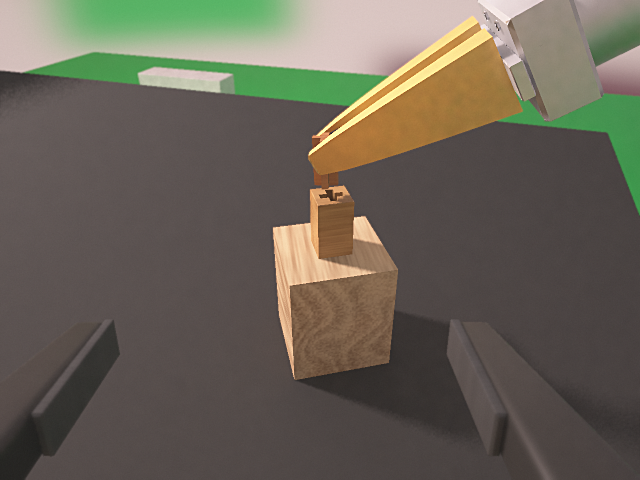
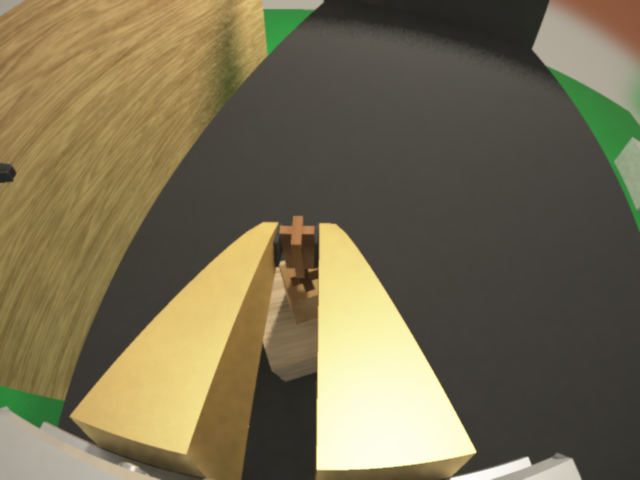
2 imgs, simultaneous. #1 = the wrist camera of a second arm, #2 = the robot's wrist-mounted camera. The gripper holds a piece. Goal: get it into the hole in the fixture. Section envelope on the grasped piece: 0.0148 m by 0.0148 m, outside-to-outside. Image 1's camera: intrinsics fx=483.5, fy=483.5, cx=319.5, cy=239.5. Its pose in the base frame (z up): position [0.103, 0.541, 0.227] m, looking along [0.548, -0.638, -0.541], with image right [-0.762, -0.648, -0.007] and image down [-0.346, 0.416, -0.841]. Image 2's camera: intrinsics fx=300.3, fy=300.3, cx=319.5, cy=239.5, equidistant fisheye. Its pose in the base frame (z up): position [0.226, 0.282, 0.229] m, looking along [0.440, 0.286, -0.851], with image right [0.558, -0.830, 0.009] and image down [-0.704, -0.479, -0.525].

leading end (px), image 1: [326, 183]
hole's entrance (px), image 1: [331, 195]
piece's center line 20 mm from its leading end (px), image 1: [325, 154]
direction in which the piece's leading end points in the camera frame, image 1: [0.04, 0.84, 0.55]
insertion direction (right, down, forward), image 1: [0.01, 0.84, 0.54]
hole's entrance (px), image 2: [305, 277]
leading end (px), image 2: [301, 265]
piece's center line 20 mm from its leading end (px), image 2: [298, 244]
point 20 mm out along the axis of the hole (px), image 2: [304, 260]
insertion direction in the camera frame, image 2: [-0.01, 0.52, 0.85]
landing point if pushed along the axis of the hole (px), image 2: [301, 272]
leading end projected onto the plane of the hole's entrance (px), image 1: [326, 196]

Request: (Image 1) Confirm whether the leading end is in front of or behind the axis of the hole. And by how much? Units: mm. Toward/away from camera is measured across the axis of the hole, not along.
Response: 1.9 mm in front

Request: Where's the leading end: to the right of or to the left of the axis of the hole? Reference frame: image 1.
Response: left

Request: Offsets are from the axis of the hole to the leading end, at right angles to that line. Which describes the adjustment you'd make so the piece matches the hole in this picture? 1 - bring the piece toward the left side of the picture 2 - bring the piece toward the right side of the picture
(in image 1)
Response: 2

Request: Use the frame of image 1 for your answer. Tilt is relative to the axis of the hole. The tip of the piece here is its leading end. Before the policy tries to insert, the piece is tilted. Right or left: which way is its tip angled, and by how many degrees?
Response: Right, 2 degrees

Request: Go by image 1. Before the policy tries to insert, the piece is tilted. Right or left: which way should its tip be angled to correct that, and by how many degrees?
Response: Left, 2 degrees

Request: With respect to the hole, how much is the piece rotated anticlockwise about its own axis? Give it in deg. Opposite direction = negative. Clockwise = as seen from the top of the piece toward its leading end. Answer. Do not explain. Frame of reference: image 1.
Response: -20

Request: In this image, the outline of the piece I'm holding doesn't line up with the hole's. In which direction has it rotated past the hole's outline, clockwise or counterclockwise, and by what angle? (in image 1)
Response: Clockwise, 20°.

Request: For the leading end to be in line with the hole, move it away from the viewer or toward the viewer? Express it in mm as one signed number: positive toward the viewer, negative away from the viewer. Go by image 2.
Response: 3.4
